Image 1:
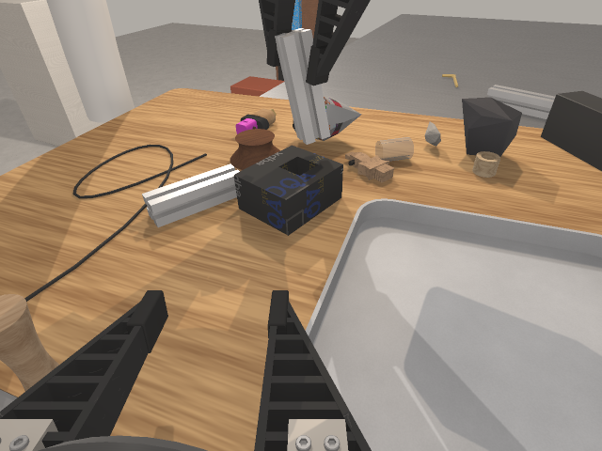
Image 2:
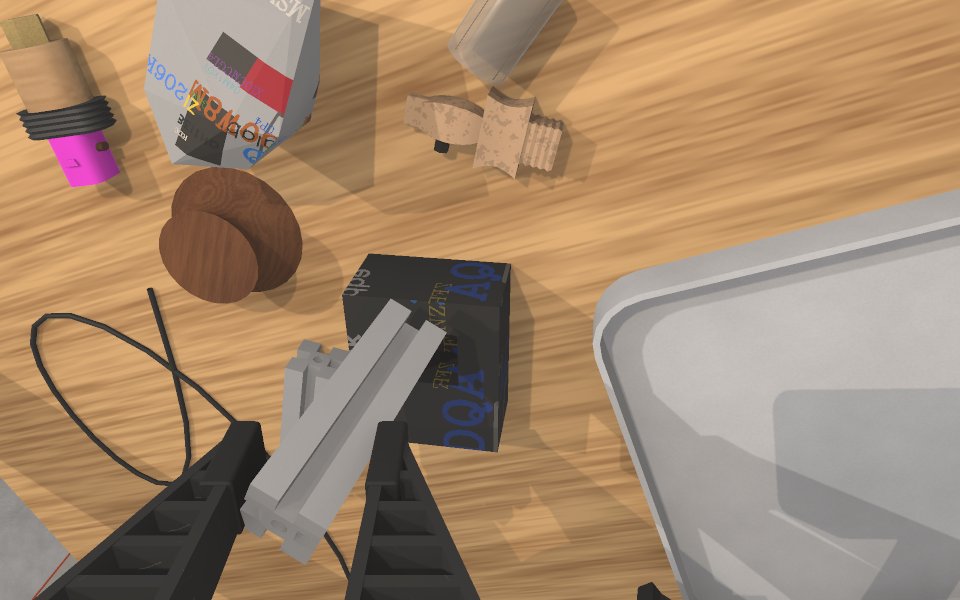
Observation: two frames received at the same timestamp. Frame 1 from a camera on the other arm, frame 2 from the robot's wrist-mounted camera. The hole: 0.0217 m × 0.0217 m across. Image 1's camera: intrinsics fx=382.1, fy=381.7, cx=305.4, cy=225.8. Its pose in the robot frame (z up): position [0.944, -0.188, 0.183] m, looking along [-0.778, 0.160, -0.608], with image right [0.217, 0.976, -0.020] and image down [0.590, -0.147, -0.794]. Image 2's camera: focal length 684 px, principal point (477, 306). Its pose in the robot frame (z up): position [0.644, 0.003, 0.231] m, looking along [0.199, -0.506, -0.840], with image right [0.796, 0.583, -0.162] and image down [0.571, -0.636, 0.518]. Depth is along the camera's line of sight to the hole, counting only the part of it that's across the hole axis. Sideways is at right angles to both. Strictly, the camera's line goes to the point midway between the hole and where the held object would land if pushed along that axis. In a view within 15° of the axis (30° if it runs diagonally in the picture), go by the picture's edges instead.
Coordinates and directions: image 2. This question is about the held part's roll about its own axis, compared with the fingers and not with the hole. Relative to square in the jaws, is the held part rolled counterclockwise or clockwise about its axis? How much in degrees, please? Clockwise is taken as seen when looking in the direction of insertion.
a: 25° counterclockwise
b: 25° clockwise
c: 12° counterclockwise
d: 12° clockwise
b
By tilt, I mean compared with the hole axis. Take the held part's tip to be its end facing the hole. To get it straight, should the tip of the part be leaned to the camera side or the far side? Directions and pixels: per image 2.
Lean it 8° to the far side.
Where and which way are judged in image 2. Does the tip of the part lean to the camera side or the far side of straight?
It leans to the camera side, by 8°.
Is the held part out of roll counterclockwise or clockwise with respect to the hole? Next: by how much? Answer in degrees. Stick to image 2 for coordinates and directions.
27° clockwise
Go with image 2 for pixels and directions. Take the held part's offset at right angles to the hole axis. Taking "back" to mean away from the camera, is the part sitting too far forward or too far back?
too far forward
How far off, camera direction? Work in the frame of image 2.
18.2 mm too close to the camera.
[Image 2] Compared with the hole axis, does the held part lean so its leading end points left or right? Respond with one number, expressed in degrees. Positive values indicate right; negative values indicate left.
7
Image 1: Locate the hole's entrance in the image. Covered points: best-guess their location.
(298, 165)
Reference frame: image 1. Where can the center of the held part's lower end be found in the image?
(313, 136)
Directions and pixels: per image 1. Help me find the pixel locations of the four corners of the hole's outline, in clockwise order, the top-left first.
(278, 166), (297, 156), (318, 164), (299, 175)
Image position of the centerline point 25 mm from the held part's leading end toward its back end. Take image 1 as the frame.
(307, 105)
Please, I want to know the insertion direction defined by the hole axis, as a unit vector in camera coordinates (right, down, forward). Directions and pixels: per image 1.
[0.02, 0.79, 0.61]
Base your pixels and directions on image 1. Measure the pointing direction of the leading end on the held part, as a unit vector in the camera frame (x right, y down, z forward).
[0.20, 0.81, 0.56]
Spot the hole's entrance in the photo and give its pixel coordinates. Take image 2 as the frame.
(427, 358)
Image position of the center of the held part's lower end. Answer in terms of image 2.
(407, 335)
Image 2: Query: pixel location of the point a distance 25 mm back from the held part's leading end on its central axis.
(372, 387)
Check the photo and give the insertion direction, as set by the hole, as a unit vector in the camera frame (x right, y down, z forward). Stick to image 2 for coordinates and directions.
[0.16, -0.52, 0.84]
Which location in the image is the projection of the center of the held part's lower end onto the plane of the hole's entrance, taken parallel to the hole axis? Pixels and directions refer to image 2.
(419, 309)
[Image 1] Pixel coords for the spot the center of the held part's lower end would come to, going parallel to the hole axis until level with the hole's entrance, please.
(313, 155)
